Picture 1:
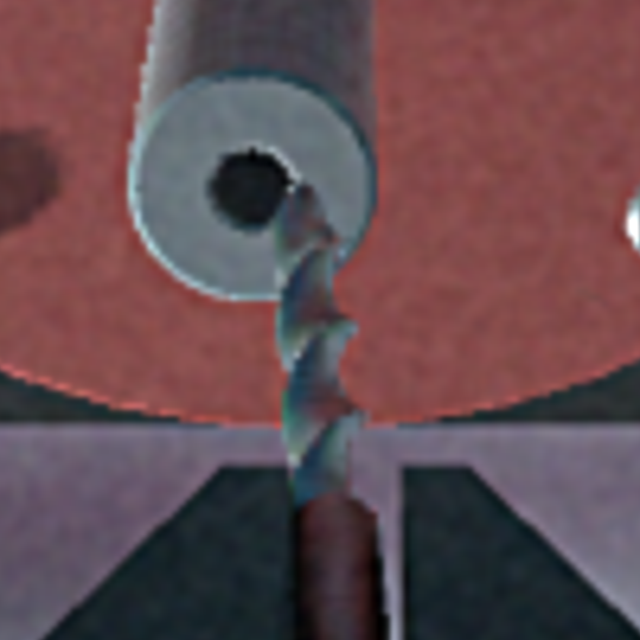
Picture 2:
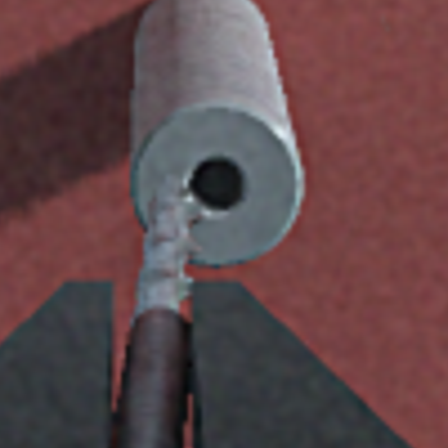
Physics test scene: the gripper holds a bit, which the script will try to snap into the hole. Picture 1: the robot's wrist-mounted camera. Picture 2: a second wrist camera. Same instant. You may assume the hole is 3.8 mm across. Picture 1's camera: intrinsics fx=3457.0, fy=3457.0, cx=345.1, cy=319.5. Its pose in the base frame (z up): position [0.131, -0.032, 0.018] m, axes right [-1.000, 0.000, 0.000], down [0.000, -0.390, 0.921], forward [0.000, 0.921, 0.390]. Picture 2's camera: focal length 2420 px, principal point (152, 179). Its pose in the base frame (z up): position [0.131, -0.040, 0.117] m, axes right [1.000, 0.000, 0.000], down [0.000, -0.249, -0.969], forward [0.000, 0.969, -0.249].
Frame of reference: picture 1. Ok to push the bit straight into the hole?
No. Swing the bit's tail end 2° left, pivoting on its leading end. Move the bit 3 mm left. Then push it straight in.
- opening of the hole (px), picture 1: (252, 189)
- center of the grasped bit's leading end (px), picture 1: (308, 215)
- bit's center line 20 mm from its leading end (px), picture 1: (322, 402)
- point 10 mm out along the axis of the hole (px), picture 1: (247, 269)
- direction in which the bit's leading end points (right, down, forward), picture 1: [-0.04, -0.41, 0.91]
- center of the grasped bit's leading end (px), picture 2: (178, 199)
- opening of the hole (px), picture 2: (216, 186)
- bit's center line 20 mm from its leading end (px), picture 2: (168, 280)
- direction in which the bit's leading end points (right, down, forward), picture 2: [0.04, -0.23, 0.97]
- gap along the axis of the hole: 3 mm
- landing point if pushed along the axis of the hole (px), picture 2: (177, 186)
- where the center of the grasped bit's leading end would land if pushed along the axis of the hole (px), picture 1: (308, 189)
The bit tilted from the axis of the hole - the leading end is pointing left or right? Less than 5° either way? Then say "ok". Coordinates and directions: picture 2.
ok
